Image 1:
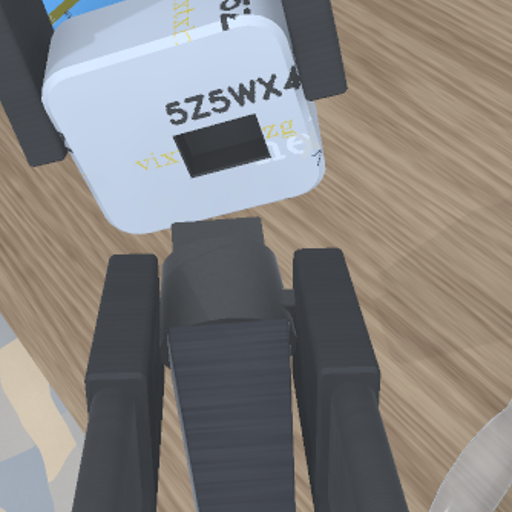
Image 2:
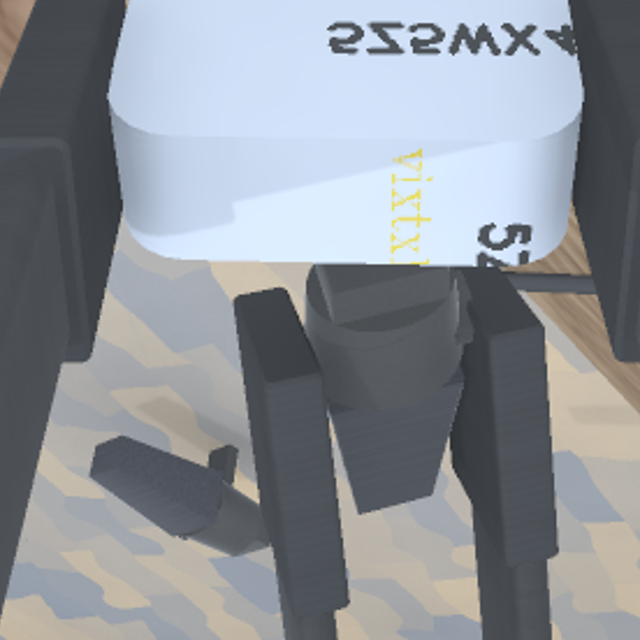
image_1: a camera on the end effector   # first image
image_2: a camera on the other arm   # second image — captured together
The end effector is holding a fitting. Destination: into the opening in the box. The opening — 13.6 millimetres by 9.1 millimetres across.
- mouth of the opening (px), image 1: [222, 146]
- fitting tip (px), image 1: [216, 237]
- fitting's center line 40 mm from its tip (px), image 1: [242, 482]
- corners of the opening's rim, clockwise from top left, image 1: [174, 137], [253, 115], [268, 156], [192, 176]
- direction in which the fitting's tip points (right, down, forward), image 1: [-0.06, -0.78, 0.62]
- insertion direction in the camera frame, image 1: [0.00, -0.72, 0.70]
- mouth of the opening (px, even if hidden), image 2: [397, 105]
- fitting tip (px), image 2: [379, 249]
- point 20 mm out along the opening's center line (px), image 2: [394, 243]
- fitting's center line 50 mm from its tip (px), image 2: [387, 474]
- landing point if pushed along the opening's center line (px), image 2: [381, 105]
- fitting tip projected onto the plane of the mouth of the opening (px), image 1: [213, 149]
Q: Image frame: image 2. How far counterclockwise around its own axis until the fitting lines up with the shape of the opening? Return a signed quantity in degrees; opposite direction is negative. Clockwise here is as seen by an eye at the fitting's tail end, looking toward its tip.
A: 17
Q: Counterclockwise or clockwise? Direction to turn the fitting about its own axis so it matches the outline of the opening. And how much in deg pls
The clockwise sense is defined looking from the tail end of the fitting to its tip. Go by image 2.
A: counterclockwise, 17°
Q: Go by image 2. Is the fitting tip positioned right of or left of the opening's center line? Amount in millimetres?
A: left, 2 mm
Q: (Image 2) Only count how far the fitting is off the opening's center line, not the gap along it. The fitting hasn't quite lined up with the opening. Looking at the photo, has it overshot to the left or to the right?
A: It has overshot to the left.
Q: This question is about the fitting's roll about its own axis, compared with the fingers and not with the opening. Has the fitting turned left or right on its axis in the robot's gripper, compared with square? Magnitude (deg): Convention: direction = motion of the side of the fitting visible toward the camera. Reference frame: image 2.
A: 0°
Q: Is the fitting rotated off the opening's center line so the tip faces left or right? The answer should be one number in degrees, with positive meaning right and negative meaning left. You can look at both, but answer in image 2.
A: -1
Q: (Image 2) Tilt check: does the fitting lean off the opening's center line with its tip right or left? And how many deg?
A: left, 1°
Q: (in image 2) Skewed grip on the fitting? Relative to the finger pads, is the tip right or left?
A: left
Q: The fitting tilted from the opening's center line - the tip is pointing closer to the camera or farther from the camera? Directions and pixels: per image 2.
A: closer
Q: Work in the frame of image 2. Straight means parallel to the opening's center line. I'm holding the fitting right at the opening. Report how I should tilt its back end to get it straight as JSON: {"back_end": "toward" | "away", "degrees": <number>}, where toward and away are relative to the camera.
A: {"back_end": "toward", "degrees": 7}
